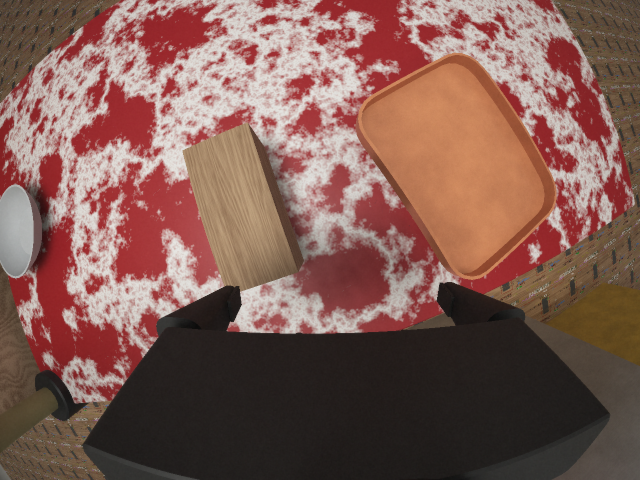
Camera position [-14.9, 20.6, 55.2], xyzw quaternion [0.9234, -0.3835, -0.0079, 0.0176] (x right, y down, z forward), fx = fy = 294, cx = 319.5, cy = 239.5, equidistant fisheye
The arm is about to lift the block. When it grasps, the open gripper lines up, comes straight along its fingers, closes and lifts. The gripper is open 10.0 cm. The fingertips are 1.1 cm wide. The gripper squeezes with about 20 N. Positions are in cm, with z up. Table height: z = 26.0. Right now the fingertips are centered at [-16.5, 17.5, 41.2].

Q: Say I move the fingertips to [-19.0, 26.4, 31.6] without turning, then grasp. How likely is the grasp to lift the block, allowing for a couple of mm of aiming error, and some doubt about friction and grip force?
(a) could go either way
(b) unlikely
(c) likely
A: c

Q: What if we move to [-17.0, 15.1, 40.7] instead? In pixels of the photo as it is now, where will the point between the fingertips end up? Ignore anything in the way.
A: [365, 331]

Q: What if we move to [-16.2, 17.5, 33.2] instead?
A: [337, 268]

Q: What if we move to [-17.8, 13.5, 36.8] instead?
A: [365, 335]

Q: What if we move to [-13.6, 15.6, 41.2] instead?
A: [409, 280]

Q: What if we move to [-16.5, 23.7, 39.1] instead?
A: [259, 208]

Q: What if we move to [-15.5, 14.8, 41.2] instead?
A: [393, 317]

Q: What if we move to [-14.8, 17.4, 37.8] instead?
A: [359, 264]

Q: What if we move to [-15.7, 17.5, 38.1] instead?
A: [346, 274]
